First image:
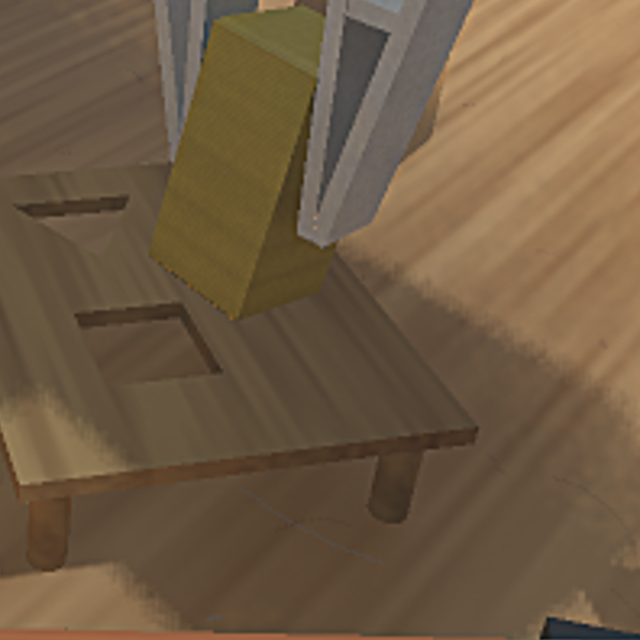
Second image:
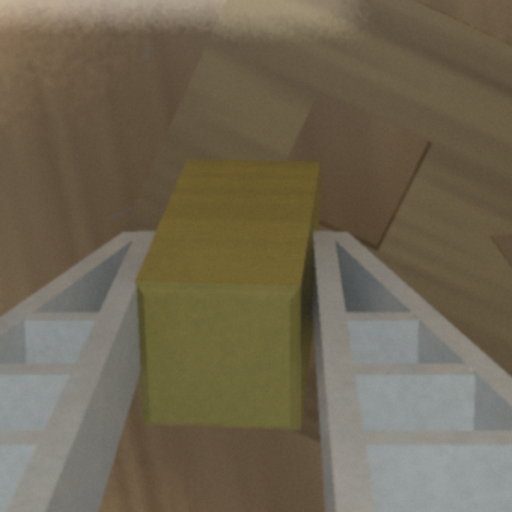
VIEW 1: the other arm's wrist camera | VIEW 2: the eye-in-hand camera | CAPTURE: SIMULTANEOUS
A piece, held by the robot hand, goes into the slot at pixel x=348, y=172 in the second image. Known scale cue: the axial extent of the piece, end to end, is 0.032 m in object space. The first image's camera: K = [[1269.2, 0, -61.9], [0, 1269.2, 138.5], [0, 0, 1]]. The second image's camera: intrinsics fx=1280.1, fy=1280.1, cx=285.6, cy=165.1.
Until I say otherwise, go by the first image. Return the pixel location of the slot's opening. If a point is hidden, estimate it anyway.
(146, 342)
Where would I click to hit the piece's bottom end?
(231, 278)
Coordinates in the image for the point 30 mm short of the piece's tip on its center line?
(305, 50)
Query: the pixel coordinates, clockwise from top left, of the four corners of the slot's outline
(73, 313), (181, 301), (223, 373), (106, 386)
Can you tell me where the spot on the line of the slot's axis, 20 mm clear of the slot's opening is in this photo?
(160, 212)
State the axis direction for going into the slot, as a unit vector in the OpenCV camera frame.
[-0.01, 0.88, 0.48]
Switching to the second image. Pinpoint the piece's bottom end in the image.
(255, 218)
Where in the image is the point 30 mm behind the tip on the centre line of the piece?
(221, 350)
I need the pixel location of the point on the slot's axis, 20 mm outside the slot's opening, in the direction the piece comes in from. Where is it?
(355, 215)
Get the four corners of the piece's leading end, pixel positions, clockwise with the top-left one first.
(196, 163), (312, 166), (311, 271), (200, 268)
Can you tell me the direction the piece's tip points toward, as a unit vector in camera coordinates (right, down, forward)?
[0.08, -0.36, 0.93]
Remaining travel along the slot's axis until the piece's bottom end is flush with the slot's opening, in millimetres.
15.9 mm
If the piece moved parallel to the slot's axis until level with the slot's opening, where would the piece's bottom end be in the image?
(259, 183)
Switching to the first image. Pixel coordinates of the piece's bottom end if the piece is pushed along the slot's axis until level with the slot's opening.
(216, 383)
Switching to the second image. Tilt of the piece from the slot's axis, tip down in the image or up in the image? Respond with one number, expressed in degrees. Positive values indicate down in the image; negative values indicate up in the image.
-8
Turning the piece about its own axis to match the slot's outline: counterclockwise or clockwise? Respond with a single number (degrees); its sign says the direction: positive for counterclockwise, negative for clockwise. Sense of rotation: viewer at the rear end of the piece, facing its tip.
-25
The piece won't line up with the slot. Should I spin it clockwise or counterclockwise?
Spin it 25° clockwise.
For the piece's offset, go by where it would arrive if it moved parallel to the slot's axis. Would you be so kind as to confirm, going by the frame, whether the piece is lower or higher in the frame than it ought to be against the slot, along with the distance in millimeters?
Lower, 1.5 mm
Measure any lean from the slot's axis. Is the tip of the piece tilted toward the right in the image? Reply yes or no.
yes
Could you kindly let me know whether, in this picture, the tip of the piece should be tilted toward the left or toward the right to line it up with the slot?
The tip should be tilted toward the left.
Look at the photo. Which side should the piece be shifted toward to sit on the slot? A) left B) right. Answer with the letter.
B
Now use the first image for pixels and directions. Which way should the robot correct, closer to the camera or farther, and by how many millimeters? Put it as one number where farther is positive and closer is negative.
+6.1 mm
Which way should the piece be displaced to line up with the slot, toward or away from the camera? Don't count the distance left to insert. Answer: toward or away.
away
